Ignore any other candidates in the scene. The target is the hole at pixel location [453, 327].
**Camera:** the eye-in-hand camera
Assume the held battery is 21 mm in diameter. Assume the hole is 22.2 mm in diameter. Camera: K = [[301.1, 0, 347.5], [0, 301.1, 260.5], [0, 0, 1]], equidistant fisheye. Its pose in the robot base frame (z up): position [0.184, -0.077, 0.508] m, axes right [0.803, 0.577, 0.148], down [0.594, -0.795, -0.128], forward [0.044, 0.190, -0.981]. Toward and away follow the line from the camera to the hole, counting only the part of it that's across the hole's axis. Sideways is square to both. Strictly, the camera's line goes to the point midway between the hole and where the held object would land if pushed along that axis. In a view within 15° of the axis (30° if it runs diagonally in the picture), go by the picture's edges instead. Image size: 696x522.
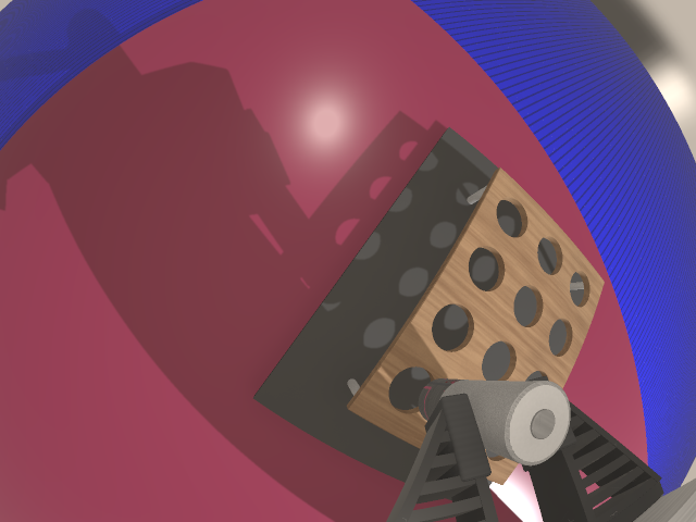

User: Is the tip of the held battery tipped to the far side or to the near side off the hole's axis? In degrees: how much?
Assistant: Far side, 10 deg
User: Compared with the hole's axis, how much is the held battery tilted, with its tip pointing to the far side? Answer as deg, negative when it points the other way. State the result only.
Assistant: 10
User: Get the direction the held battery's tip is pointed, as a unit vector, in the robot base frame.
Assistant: [0.20, -0.13, -0.97]
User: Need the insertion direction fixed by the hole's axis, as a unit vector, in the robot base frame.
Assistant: [0.00, 0.00, -1.00]
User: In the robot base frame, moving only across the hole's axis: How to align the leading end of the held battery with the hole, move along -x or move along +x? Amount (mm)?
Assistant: -x, 12.6 mm
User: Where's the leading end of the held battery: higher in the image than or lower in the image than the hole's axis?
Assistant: Lower
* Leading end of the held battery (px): [440, 401]
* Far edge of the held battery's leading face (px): [460, 407]
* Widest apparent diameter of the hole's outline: 49 px
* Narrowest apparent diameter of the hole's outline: 42 px
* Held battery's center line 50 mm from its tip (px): [499, 415]
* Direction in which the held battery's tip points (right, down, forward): [-0.06, 0.34, 0.94]
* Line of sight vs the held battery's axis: 22 deg
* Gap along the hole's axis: 4.3 mm
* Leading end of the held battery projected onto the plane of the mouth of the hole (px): [436, 398]
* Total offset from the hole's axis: 33.3 mm
